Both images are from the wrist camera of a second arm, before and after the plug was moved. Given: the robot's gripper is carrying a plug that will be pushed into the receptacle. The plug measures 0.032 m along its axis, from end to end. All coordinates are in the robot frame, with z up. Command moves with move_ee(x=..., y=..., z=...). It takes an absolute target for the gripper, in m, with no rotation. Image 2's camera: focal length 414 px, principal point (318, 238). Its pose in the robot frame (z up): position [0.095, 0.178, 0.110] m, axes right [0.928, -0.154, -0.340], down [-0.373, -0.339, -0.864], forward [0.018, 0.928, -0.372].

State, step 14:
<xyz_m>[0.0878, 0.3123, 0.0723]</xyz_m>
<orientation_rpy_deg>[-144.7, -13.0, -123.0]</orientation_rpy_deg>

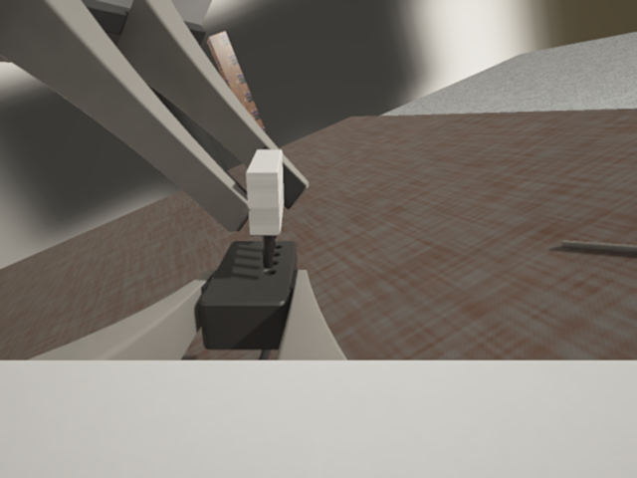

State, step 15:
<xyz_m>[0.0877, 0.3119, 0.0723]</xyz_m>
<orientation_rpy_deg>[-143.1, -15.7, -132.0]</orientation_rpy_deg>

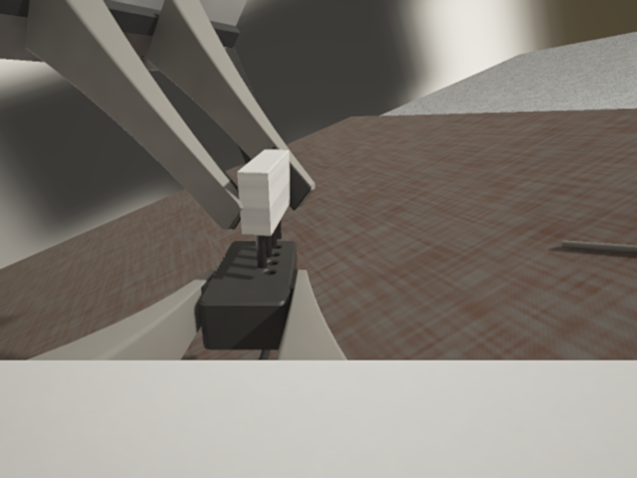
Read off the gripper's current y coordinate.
0.3119 m

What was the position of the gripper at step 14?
[0.0878, 0.3123, 0.0723]

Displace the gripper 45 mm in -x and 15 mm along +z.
move_ee(x=0.0427, y=0.3119, z=0.0873)
